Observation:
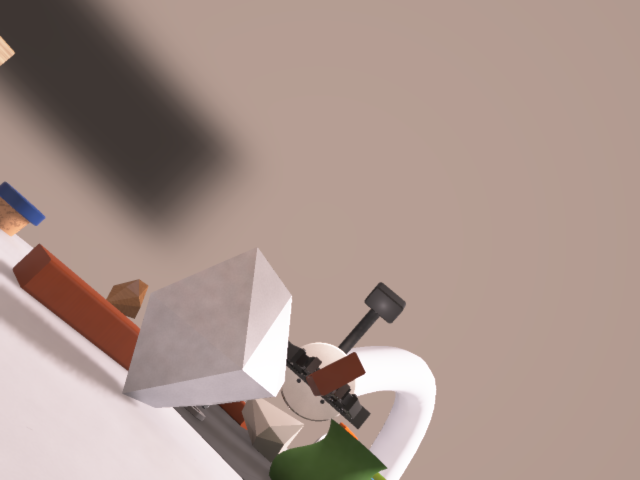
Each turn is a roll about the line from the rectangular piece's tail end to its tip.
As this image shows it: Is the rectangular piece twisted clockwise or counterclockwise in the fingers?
Clockwise
